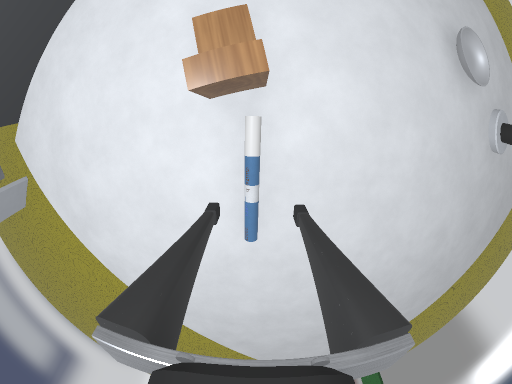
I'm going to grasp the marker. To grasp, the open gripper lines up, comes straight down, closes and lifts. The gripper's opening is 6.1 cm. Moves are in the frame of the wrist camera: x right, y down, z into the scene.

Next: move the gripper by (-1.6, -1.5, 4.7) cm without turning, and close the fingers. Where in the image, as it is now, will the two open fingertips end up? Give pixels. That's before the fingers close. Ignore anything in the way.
(213, 191) and (270, 192)

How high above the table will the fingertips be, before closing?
1.4 cm

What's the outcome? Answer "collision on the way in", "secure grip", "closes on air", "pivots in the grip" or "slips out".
slips out

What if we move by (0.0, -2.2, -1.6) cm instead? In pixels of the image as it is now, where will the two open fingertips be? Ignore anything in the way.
(216, 181) and (297, 183)

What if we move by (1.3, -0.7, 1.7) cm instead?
(237, 199) and (303, 201)

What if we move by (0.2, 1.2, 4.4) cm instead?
(229, 217) and (287, 218)

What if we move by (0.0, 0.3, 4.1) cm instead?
(227, 209) and (286, 210)

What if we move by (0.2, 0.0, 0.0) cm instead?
(222, 209) and (295, 211)

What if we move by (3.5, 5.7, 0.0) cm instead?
(261, 274) and (328, 272)

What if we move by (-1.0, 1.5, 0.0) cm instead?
(209, 227) and (282, 229)
